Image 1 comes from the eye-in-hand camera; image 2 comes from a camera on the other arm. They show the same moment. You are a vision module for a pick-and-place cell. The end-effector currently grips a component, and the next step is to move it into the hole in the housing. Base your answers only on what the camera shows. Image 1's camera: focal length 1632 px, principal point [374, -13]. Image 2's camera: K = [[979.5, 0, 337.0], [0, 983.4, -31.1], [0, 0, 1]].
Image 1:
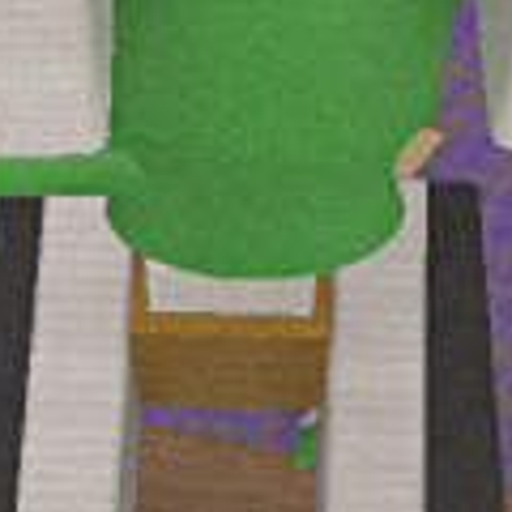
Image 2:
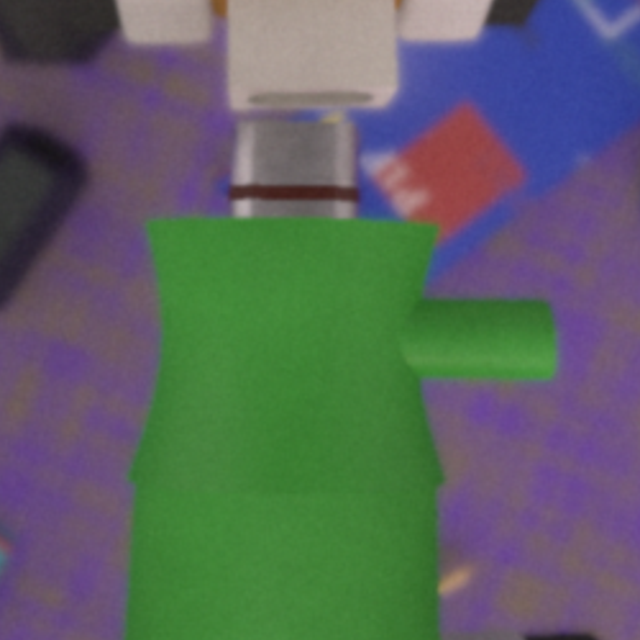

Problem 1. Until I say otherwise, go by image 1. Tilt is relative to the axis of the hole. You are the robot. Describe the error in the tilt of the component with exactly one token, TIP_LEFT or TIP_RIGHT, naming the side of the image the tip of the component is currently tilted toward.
TIP_LEFT
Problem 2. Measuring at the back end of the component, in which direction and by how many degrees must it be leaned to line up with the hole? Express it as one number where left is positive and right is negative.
+2.4°
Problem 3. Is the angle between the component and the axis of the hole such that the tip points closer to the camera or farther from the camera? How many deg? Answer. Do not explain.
0.2 degrees farther
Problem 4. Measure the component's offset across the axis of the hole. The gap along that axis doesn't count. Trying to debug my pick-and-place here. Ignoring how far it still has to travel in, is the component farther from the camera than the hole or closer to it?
Closer
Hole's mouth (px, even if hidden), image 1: [234, 221]
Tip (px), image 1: [250, 249]
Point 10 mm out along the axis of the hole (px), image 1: [235, 154]
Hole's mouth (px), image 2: [311, 99]
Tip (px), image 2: [295, 126]
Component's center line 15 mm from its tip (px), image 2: [289, 360]
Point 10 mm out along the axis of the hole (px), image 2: [314, 240]
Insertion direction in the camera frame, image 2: [-0.03, -0.95, 0.32]
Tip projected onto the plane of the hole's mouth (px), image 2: [295, 89]
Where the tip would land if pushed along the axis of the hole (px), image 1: [250, 265]
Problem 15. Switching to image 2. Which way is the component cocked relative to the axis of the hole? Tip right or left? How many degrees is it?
2.4 degrees right
